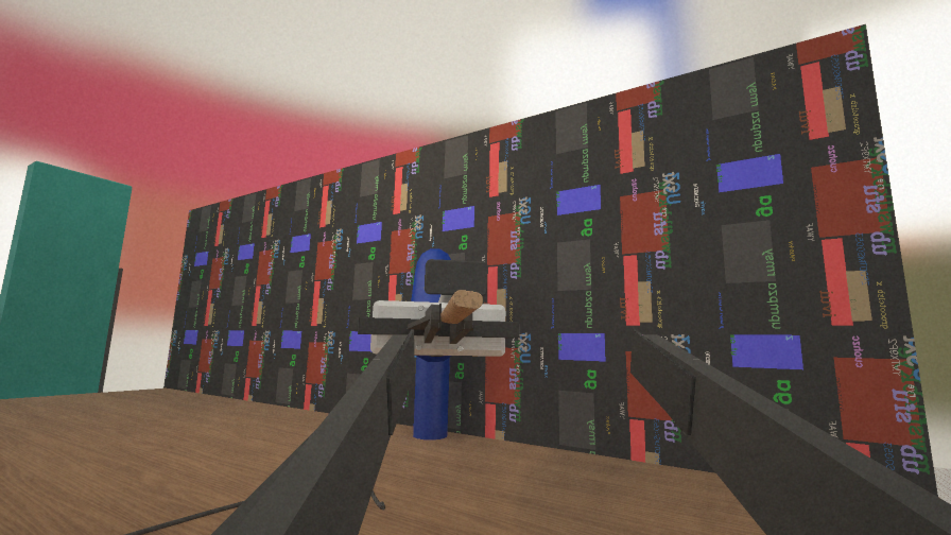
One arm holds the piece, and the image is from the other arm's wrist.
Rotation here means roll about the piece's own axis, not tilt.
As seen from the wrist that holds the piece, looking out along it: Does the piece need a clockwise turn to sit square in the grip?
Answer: Yes
